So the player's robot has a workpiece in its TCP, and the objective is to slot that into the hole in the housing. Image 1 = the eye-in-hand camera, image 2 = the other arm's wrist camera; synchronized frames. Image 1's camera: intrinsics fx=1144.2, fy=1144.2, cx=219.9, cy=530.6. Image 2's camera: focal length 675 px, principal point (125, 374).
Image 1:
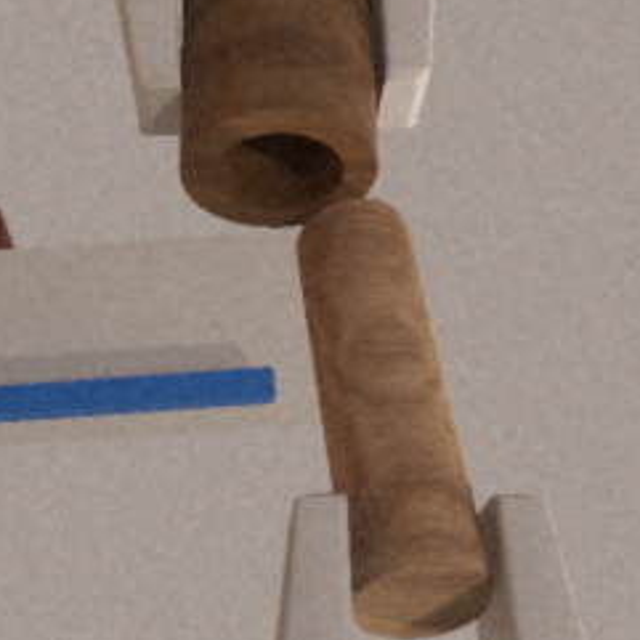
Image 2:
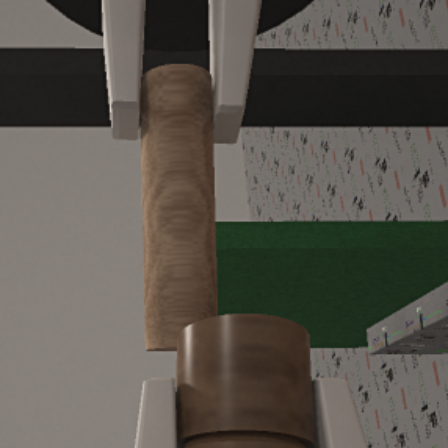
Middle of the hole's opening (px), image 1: (278, 174)
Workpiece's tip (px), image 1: (352, 243)
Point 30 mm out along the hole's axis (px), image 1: (281, 427)
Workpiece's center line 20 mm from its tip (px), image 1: (376, 367)
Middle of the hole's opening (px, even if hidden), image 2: (242, 341)
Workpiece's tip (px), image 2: (182, 349)
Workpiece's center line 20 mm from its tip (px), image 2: (179, 241)
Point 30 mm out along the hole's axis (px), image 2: (240, 190)
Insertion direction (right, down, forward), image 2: [-0.05, 0.94, -0.34]
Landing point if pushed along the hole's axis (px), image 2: (181, 361)
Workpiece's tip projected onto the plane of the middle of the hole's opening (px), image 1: (351, 226)
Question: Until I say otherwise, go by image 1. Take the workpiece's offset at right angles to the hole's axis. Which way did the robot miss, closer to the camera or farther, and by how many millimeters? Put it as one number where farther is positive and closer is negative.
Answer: +11.4 mm
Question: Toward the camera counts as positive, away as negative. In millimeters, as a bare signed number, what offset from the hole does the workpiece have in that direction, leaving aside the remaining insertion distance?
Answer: -11.4
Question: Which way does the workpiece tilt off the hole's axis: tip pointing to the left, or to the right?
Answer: Left
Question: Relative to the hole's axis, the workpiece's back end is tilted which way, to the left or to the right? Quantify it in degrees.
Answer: 6° right
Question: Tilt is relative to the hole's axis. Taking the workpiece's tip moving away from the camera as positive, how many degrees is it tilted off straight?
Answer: 18°
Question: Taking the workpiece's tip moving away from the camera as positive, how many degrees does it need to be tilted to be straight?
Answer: -18°
